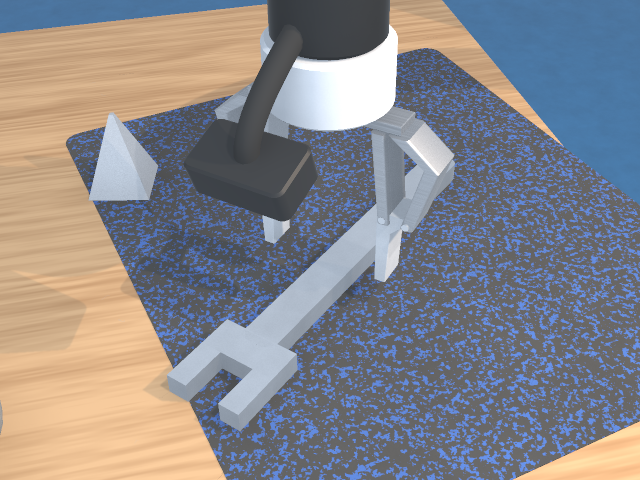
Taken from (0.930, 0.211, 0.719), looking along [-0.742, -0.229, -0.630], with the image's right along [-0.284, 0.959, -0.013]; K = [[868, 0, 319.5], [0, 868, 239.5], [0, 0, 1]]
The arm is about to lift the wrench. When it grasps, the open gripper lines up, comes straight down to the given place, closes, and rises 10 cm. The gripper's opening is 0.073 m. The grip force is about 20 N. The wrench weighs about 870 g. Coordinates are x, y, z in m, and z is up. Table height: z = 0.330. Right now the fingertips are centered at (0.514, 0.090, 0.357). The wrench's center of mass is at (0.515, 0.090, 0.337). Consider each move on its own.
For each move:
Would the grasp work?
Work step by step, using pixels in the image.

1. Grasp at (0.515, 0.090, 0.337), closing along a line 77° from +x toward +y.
Open fingertips: (283, 258) and (379, 293)
Their height above the table: 0.007 m
Way in: clear.
The fingers overlap it by 0.007 m from their tips.
Width at the pads: 0.025 m
Once gripped, the pads press on it about 5° from head-on.
Weight: about 870 g
Center of mass: (330, 275), 0.001 m horizontally from the middle of where it's gripped
The pads can hold that.
Answer: Yes

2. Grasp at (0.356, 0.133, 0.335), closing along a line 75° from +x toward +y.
Open fingertips: (397, 146) and (481, 172)
Their height above the table: 0.005 m
Way in: clear.
The fingers overlap it by 0.009 m from their tips.
They only catch its edge, so the first finger pushes it aside.
Answer: No
